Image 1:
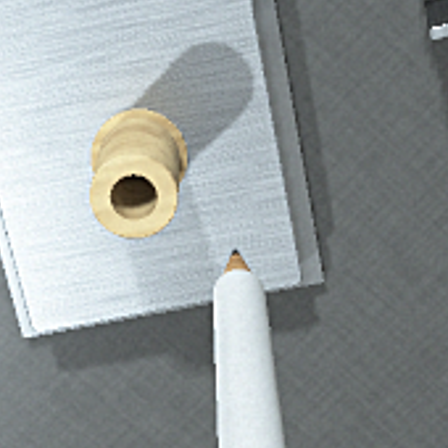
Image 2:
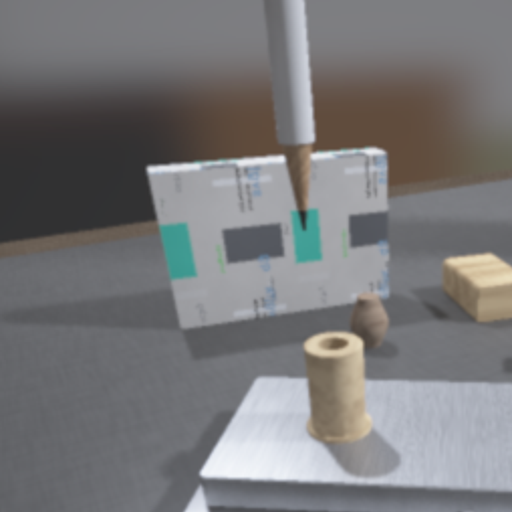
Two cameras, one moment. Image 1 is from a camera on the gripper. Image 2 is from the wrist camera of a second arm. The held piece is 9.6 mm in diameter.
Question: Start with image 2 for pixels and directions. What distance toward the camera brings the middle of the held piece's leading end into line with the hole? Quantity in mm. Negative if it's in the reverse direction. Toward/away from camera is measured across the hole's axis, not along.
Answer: -21.7
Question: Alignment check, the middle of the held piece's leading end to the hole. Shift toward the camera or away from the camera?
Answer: away
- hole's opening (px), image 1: (133, 197)
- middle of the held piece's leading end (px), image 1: (235, 251)
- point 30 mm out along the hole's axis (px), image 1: (128, 241)
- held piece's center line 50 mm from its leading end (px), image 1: (244, 355)
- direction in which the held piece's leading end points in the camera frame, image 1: [0.01, -0.38, 0.93]
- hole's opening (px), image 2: (333, 343)
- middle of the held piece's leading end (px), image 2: (304, 230)
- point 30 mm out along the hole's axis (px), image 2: (326, 258)
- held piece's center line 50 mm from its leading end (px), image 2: (285, 19)
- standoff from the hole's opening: 44.7 mm
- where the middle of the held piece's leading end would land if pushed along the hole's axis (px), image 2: (317, 372)
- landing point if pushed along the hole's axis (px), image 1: (229, 184)
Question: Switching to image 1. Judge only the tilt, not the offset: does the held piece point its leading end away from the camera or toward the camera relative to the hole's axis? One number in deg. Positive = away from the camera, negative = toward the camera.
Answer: 0
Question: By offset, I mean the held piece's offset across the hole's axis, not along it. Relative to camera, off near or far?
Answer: Near
